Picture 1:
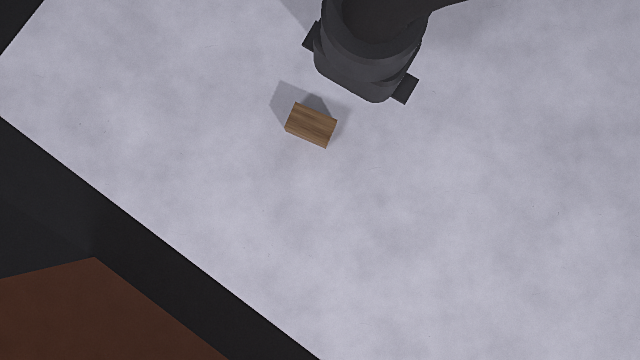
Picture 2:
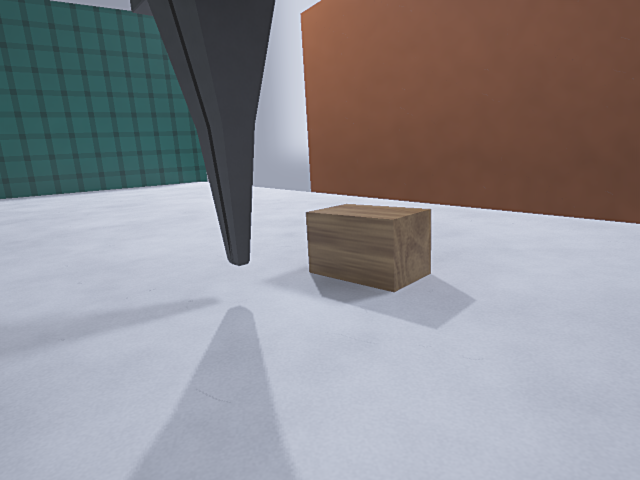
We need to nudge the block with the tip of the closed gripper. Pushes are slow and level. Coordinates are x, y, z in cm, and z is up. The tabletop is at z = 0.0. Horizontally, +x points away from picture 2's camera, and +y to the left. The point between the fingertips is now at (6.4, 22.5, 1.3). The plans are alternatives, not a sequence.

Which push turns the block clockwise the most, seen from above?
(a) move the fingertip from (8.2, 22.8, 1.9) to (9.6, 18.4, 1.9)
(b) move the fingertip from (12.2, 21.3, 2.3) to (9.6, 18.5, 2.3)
(a)

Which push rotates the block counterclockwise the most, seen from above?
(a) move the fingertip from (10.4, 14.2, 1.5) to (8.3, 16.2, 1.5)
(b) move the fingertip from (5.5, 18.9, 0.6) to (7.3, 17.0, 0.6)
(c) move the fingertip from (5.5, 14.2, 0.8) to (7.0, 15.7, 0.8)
(b)

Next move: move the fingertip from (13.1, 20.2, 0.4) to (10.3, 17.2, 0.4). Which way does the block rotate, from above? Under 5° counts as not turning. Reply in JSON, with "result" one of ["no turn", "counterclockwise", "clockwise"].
{"result": "clockwise"}
